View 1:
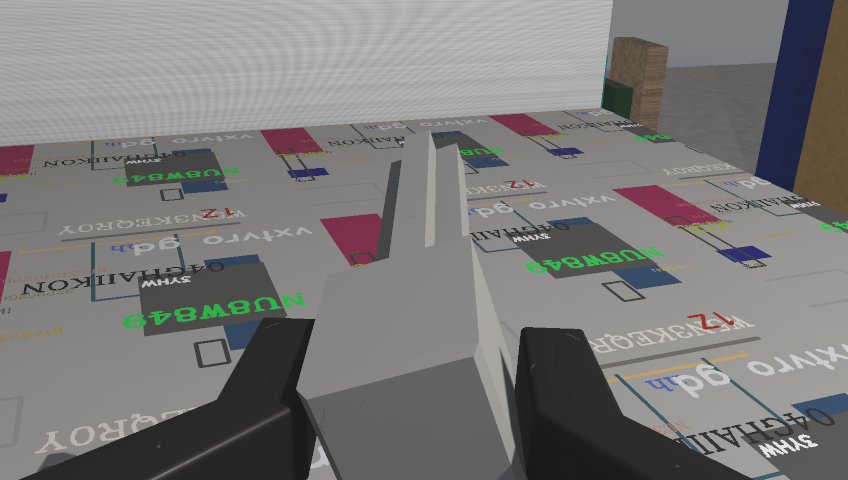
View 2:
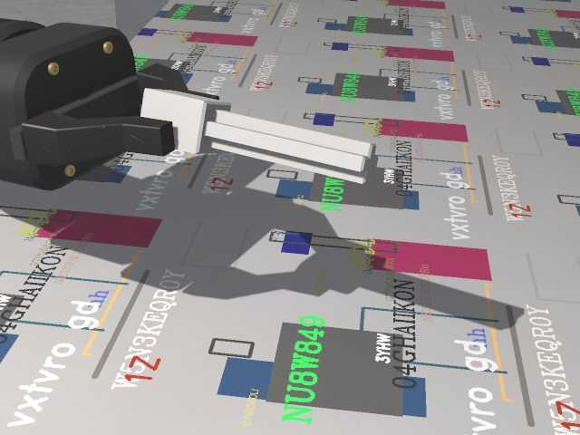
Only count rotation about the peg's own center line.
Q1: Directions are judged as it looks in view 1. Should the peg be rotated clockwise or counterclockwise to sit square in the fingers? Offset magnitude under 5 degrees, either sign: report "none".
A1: clockwise
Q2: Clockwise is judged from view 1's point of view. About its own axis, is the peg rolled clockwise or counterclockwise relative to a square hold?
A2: counterclockwise
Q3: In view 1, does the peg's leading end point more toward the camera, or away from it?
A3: away
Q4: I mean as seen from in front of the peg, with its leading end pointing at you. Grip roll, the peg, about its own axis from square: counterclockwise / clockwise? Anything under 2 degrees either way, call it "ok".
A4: clockwise
